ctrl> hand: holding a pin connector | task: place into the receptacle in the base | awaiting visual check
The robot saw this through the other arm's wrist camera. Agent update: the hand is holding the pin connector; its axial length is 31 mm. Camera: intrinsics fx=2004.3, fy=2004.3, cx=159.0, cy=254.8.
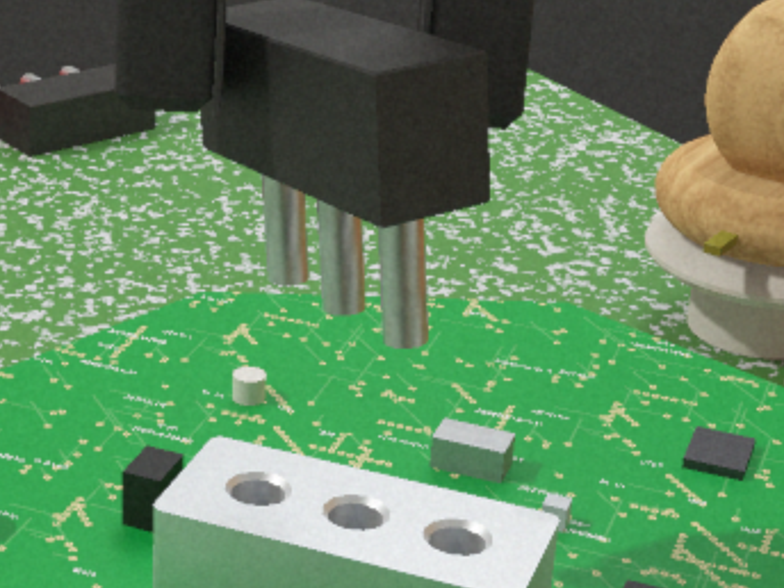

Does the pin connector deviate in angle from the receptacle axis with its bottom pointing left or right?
Right
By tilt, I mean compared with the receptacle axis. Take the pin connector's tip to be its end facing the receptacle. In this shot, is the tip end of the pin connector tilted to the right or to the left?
It's tilted to the right.
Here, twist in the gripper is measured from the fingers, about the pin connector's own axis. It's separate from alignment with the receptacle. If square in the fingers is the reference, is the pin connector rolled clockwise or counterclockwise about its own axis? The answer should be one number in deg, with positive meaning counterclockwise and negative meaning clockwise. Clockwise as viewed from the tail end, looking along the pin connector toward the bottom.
31
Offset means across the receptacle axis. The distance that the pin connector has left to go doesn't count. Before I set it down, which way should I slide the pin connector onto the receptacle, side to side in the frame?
Right
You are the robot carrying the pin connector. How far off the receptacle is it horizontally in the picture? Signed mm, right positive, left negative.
-3 mm
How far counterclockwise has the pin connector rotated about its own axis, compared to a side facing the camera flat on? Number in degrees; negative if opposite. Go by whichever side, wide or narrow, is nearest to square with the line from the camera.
31
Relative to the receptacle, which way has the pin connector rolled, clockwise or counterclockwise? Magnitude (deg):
39° clockwise
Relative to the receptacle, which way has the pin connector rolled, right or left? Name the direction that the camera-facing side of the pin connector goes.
Left
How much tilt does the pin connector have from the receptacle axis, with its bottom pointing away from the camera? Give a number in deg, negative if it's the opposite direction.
-4
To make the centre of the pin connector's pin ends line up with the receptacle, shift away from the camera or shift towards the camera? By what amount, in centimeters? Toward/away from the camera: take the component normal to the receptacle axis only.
0.0 cm
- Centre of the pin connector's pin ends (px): (344, 308)
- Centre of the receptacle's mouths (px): (356, 512)
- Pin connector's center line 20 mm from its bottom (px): (335, 132)
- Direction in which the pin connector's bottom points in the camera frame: [0.08, 0.94, 0.33]
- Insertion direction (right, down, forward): [-0.02, 0.91, 0.41]
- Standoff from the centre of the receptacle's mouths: 2.6 cm
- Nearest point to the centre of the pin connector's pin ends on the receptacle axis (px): (370, 310)
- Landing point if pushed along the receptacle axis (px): (331, 509)
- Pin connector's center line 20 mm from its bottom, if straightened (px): (355, 136)
